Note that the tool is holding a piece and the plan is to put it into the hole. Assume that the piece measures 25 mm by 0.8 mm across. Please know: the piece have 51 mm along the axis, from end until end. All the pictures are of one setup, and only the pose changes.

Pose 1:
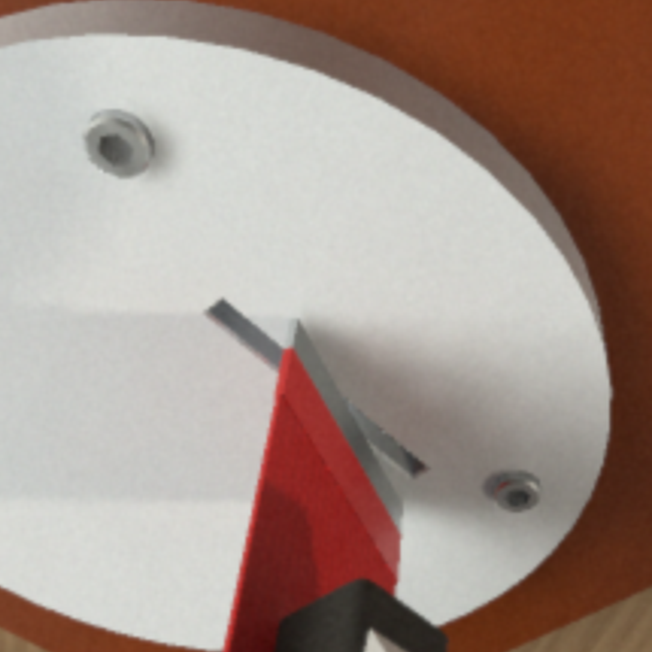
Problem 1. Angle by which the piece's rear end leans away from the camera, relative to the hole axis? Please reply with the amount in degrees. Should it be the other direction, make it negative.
-1

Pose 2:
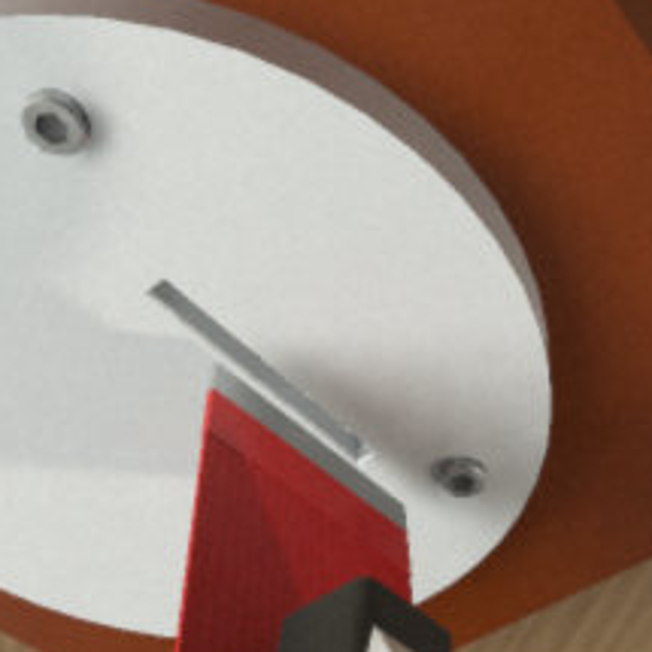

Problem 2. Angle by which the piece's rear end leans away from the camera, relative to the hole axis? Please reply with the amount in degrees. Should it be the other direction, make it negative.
-6

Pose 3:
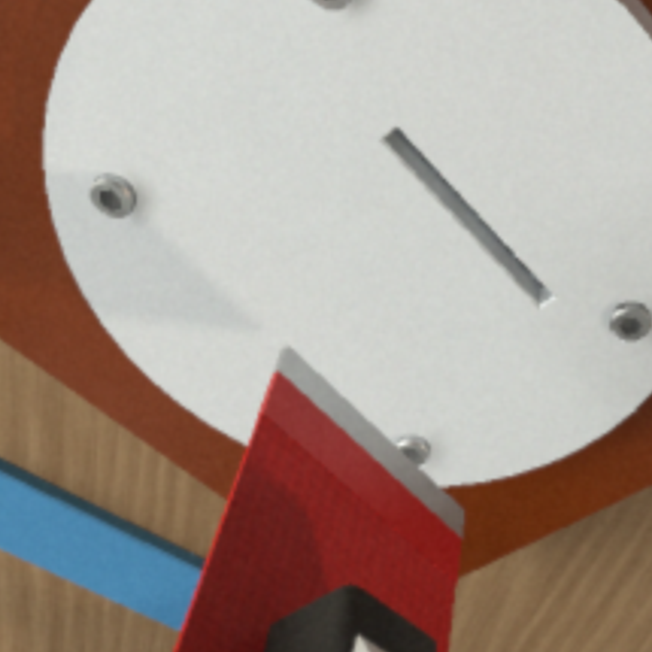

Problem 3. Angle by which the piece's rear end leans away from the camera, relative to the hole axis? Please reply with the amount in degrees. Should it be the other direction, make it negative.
-4

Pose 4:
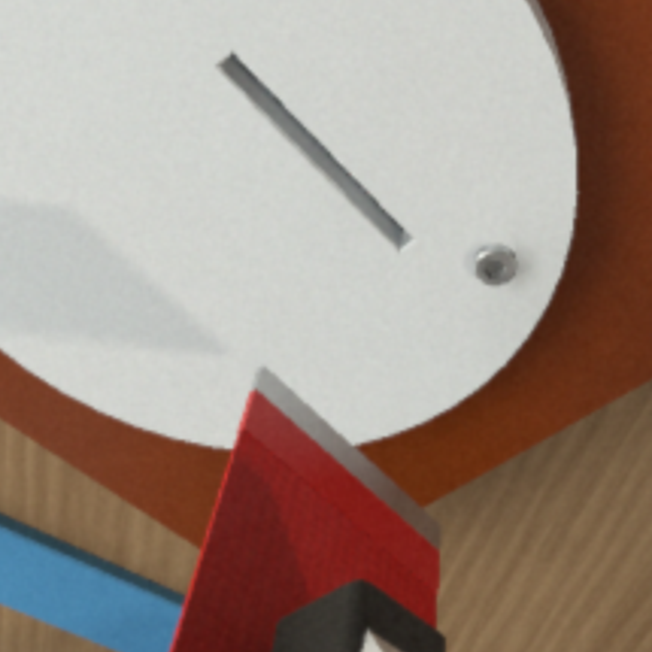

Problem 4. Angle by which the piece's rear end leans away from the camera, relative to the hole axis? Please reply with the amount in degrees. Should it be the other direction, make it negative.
-7

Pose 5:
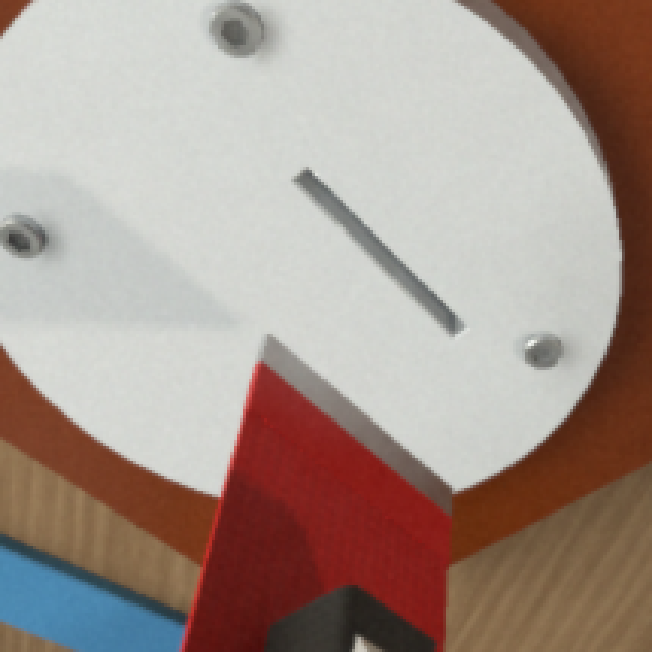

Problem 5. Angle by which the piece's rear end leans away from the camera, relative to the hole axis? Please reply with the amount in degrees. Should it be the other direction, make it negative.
0

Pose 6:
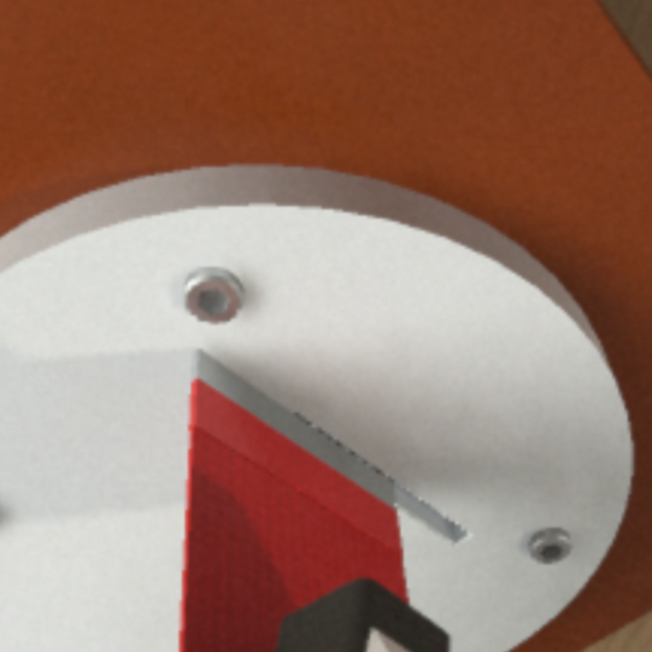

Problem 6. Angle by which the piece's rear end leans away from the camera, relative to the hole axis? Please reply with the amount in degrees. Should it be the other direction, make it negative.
0

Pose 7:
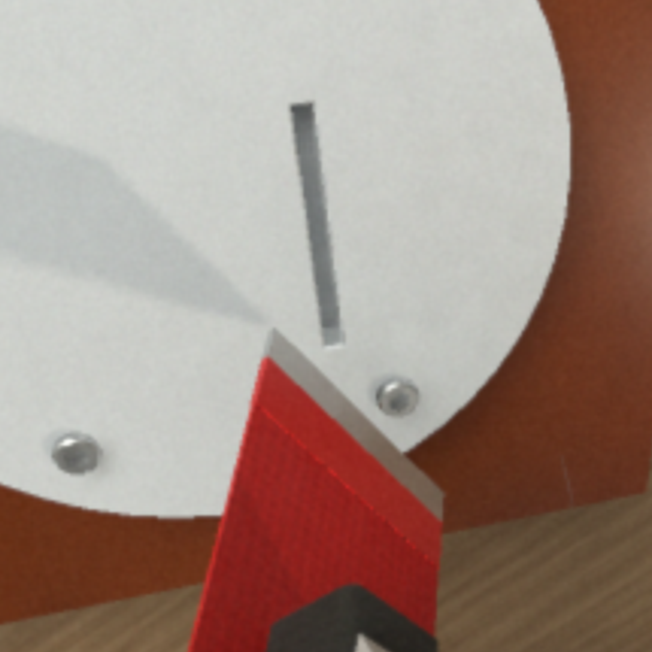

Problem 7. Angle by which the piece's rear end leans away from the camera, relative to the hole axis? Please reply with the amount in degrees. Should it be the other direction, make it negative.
+1

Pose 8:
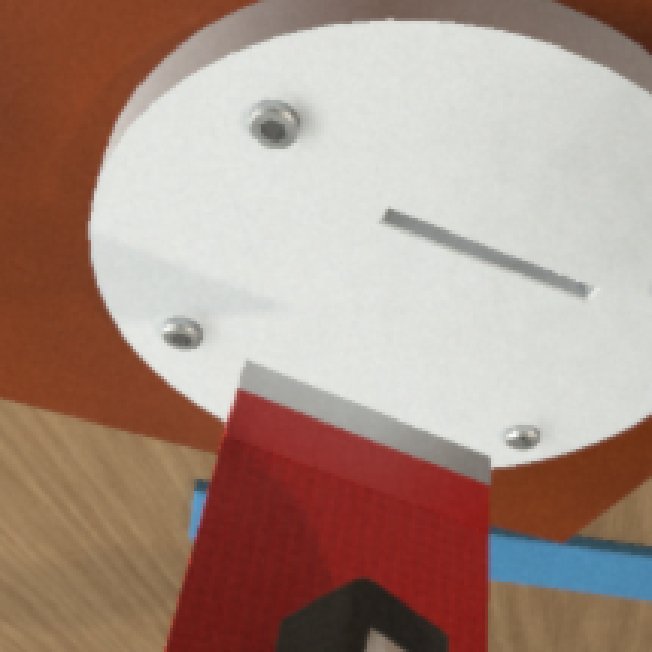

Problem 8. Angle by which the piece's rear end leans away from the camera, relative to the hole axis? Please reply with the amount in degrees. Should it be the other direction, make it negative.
-14
